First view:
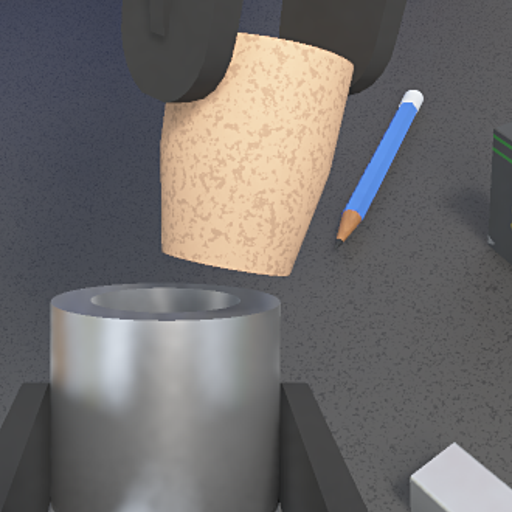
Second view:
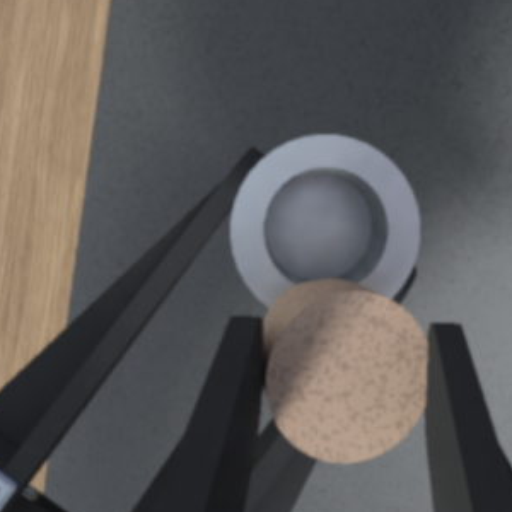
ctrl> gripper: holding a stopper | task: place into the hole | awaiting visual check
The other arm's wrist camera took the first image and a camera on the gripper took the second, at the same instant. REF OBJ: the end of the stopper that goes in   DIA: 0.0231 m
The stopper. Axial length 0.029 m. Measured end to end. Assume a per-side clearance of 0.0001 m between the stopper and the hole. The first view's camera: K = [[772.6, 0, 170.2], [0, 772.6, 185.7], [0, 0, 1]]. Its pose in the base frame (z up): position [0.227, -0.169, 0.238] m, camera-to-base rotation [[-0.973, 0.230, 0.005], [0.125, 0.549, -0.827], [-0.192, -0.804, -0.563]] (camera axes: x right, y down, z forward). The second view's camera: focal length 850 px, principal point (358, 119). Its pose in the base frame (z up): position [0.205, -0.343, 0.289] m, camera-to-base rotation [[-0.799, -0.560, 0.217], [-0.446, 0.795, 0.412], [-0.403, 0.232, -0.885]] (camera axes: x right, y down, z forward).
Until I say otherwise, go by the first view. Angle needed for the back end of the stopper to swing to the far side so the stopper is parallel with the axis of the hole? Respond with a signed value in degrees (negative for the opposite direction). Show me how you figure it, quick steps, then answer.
If it were straight, the stopper would be seen about 83° from end-on
It's seen about 85° from end-on
Its back end leans 85 - 83 = 2° to the far side, so its leading end points to the near side
So: -2
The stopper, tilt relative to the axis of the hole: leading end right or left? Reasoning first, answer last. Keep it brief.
Leading end at (225, 262)
20 mm back along its center line: (251, 117)
If it were straight, that would be at (225, 114)
The difference has a component of 25.8 px right
At about 7.39 px/mm, that's 25.8 / 7.39 = 3.5 mm
Its back end leans asin(3.5 / 20) = 10° that way, so its leading end points left
So: left
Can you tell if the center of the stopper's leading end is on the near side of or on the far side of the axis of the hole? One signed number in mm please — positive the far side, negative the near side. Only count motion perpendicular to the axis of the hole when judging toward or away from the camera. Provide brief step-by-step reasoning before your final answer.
Leading end at (225, 262), hole at (165, 299)
Gap along the axis ≈ 7.6 mm
Pushed straight in, it lands at (225, 318)
Its miss has a component of 18.6 px to the near side
Scale that way ≈ 1.19 px/mm
Offset = 18.6 / 1.19 = 15.6 mm
So: -15.6
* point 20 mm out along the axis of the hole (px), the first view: (165, 171)
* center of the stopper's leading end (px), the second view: (312, 331)
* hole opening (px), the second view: (326, 229)
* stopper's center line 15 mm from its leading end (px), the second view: (330, 352)
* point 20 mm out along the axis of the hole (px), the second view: (333, 232)
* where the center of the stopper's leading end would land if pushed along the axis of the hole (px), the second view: (310, 325)
